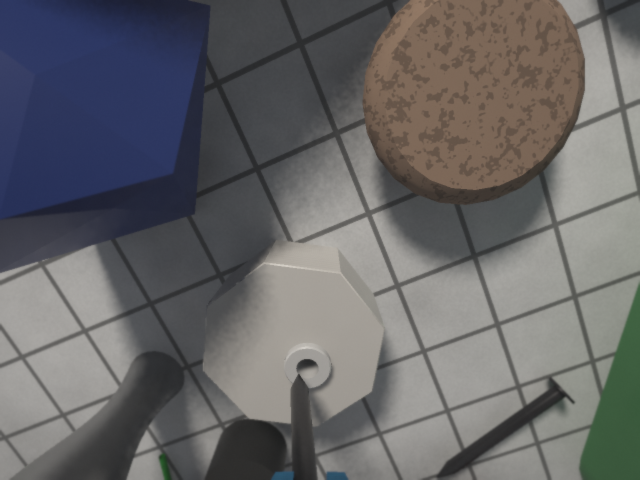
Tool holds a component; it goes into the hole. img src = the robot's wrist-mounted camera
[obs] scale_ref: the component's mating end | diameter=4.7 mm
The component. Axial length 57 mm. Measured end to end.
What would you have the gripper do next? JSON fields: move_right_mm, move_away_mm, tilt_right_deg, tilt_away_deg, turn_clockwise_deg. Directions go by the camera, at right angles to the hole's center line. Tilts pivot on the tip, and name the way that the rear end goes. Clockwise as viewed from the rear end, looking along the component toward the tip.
{"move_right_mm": 2.3, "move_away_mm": -0.6, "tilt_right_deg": -6, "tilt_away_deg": 5, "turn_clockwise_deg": 0}

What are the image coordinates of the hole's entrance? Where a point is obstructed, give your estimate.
[307, 368]

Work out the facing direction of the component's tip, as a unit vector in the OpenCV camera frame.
[-0.09, -0.18, 0.98]

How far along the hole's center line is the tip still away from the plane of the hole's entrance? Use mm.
2.5 mm

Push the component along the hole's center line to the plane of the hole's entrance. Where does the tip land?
[299, 369]

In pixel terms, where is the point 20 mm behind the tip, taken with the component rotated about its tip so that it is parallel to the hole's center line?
[292, 430]
